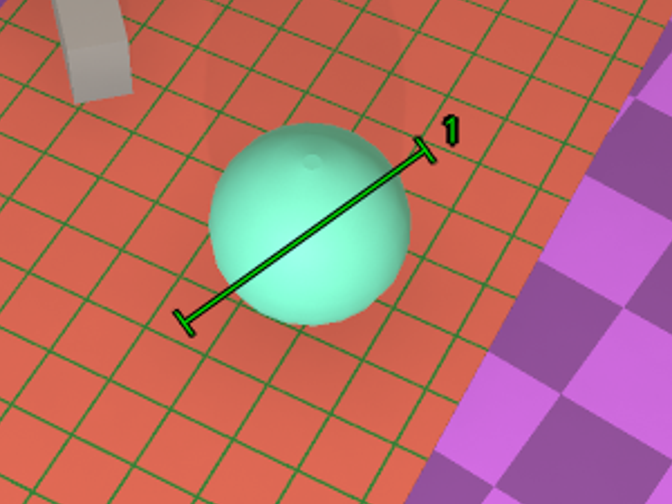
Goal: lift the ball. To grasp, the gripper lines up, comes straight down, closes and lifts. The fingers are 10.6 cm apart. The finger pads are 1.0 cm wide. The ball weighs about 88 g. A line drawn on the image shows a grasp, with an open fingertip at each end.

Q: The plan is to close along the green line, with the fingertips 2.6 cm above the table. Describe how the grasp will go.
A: It's held firmly, and lifts cleanly.
